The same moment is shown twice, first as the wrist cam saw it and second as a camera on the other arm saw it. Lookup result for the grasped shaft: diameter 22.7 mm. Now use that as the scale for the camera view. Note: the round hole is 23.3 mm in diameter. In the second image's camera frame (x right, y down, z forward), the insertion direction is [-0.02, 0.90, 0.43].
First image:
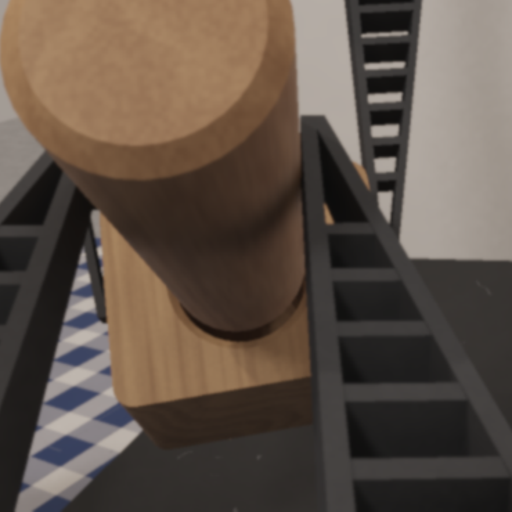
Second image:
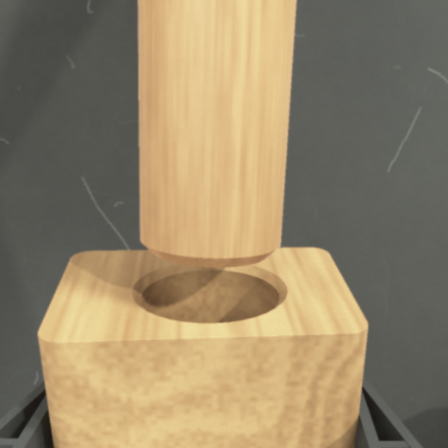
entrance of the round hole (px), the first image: (240, 271)
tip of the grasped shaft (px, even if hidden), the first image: (238, 262)
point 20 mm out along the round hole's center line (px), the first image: (235, 237)
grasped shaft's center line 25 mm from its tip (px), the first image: (226, 234)
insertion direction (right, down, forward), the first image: [-0.01, 0.49, 0.87]
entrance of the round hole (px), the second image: (210, 288)
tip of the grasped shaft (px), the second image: (210, 252)
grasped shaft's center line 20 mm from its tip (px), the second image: (214, 125)
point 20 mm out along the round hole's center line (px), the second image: (208, 170)
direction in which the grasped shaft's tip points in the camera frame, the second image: [-0.05, 0.94, 0.33]
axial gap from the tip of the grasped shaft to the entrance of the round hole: 6.5 mm
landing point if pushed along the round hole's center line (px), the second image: (211, 288)
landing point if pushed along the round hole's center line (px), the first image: (239, 273)
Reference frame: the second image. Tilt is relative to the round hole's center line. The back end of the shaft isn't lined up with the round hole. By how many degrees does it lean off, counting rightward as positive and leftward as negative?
+2°
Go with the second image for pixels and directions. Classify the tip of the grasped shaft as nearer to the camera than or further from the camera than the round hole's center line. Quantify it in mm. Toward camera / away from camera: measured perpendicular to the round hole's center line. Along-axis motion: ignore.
0.2 mm further
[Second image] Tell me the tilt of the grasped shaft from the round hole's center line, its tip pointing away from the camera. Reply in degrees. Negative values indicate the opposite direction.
-6
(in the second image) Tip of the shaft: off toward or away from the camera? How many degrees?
Toward, 6°
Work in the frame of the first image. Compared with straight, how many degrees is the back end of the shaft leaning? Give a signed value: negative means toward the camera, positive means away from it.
-6°
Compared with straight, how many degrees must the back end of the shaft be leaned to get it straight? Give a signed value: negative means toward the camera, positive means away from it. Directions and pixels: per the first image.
+6°
